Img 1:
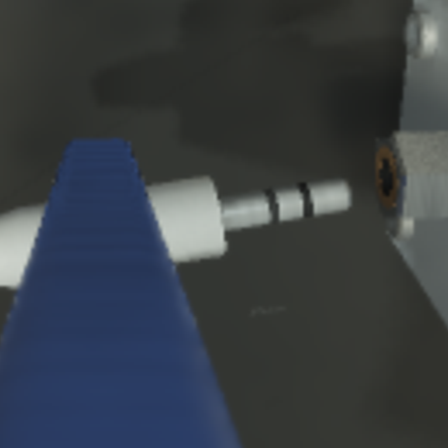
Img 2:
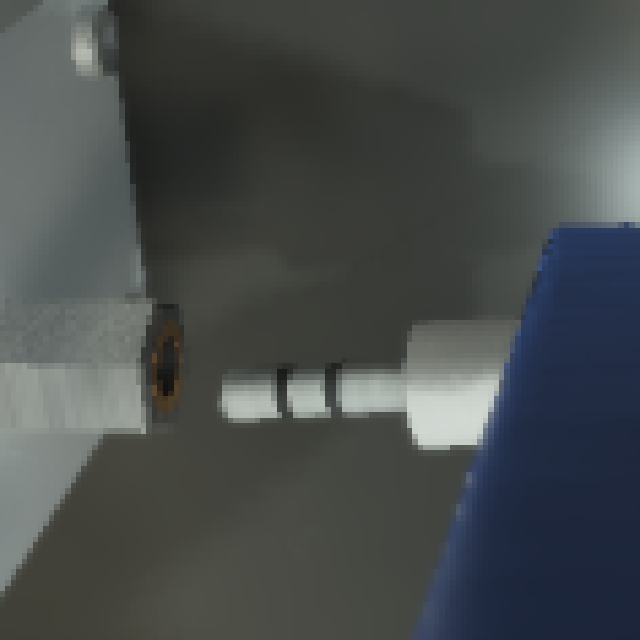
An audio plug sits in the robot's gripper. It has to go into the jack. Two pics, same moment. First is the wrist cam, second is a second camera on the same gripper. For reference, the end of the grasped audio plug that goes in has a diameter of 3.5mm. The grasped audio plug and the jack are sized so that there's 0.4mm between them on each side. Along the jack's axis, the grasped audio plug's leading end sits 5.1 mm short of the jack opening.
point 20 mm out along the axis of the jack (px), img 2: (446, 372)

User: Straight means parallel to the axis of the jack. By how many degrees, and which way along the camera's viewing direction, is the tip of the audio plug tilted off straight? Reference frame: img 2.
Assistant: 6.5° away from the camera

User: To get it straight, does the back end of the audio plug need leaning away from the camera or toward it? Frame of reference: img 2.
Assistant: Away from the camera
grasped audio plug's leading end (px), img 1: (347, 192)
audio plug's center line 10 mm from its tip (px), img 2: (364, 387)
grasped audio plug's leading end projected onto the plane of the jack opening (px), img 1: (397, 191)
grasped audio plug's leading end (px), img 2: (225, 394)
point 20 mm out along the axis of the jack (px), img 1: (199, 183)
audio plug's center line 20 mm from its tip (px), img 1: (157, 225)

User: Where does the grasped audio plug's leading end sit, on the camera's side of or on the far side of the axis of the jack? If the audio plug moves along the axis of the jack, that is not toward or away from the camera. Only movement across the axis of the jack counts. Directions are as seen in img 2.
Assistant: camera's side

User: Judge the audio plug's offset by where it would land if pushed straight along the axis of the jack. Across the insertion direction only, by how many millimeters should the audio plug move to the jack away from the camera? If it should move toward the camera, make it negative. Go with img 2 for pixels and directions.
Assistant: +3 mm
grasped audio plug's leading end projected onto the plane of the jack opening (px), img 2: (152, 393)
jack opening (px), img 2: (167, 367)
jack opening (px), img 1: (386, 177)

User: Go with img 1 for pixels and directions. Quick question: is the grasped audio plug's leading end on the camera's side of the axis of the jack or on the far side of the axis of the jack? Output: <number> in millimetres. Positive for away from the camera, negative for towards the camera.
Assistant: -3

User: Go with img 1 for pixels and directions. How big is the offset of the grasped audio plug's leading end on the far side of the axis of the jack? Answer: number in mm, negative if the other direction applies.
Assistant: -3
